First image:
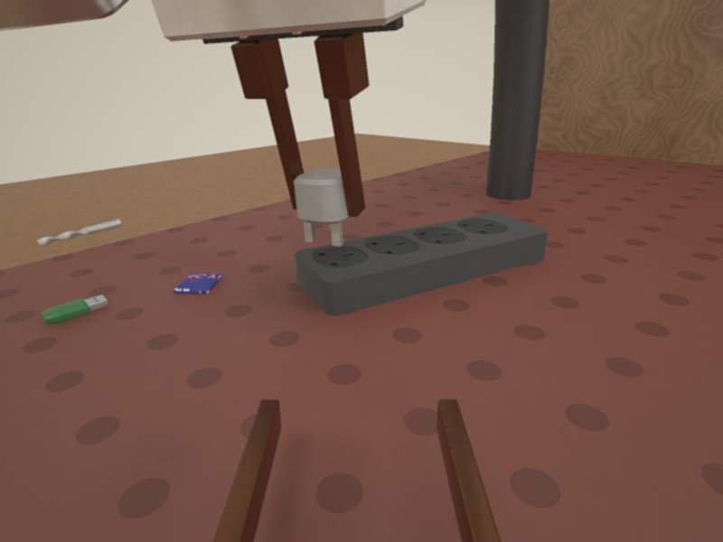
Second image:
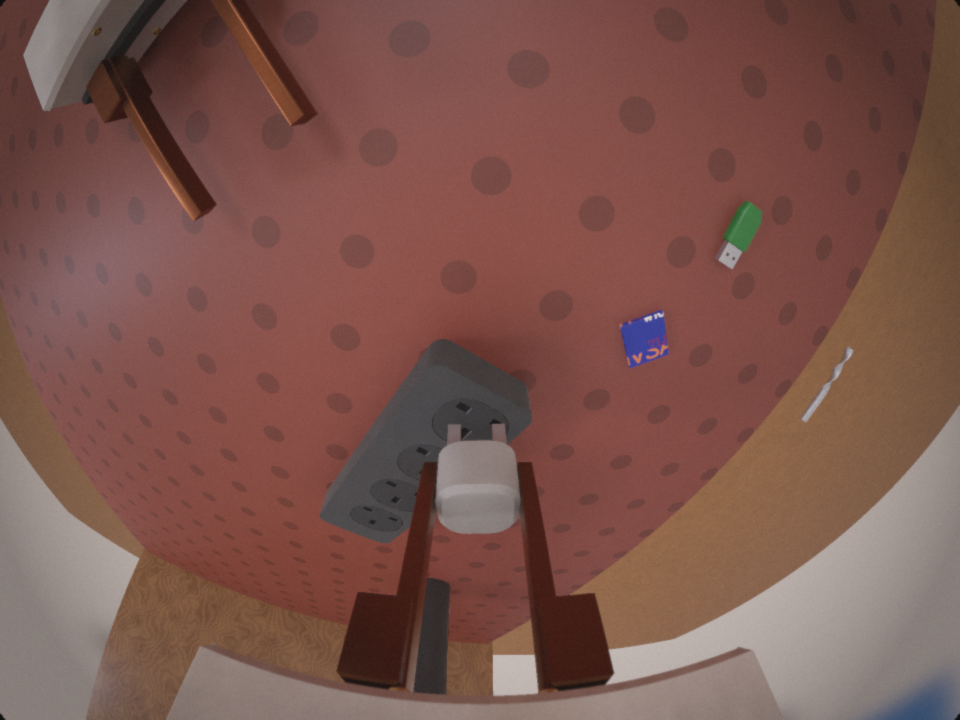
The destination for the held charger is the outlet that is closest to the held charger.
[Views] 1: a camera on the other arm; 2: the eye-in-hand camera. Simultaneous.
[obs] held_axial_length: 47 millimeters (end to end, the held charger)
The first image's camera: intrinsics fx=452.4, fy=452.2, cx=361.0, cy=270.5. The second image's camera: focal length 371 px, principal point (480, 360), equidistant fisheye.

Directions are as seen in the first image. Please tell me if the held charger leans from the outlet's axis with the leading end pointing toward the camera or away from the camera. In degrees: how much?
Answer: 0°
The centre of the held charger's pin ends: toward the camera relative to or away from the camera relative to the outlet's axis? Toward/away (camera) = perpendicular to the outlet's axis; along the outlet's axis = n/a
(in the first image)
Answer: Toward
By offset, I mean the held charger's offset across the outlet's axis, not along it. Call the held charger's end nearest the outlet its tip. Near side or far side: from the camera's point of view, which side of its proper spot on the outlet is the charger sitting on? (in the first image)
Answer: Near side
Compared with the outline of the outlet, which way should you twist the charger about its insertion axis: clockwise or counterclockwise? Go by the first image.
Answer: Twist it clockwise.
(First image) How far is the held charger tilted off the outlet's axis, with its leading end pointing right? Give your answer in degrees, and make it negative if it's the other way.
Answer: 2
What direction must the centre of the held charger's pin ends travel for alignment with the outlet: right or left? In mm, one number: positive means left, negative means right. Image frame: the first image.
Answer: -5.5
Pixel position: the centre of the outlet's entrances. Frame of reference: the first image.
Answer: (339, 256)
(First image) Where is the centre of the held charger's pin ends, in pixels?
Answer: (330, 239)
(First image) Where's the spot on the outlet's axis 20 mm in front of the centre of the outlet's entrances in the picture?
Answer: (338, 229)
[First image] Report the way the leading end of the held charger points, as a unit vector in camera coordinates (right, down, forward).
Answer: [0.05, 0.91, 0.40]
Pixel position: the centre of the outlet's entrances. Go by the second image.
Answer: (470, 426)
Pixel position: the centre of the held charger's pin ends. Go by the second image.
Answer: (476, 439)
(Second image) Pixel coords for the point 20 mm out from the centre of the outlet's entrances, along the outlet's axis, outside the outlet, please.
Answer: (469, 453)
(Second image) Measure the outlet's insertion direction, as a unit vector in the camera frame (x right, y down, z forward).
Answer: [0.00, -0.58, 0.81]
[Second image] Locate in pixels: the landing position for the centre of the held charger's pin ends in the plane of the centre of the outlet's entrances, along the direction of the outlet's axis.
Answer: (476, 420)
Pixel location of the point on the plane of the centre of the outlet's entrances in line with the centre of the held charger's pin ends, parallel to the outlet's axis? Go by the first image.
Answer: (331, 257)
